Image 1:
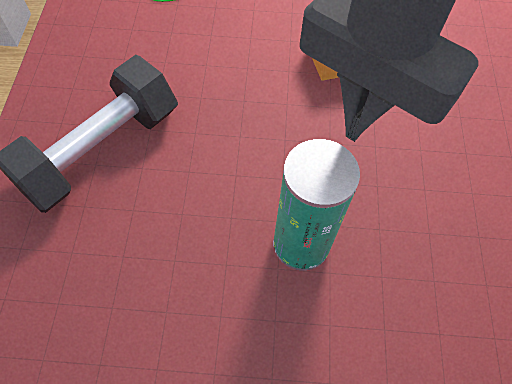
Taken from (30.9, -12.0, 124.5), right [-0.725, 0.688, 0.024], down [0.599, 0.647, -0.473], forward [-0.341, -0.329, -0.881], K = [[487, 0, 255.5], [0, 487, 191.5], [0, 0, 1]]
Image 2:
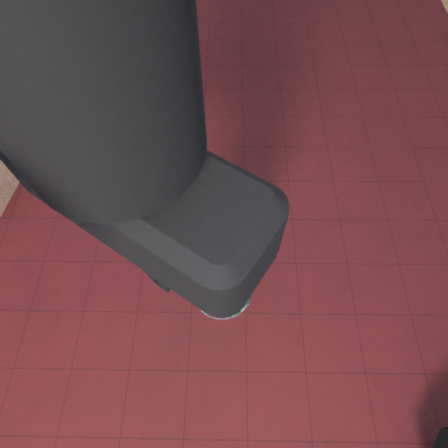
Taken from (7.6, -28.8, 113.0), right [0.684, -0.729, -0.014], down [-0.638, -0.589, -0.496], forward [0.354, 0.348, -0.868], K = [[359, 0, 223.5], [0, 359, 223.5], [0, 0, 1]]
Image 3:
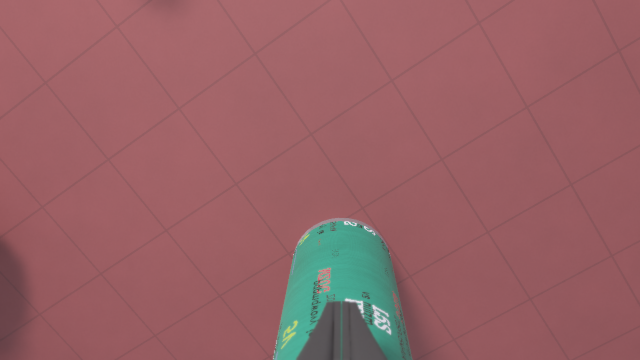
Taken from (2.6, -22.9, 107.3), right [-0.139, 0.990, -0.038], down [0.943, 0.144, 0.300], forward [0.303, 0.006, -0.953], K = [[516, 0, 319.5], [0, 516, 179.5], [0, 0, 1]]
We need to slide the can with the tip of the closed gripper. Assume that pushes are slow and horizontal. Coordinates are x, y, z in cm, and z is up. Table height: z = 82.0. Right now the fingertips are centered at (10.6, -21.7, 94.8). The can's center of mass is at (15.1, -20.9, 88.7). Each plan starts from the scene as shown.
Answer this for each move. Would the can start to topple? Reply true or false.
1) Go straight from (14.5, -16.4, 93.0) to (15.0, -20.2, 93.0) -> true
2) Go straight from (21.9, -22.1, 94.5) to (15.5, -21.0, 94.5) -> true
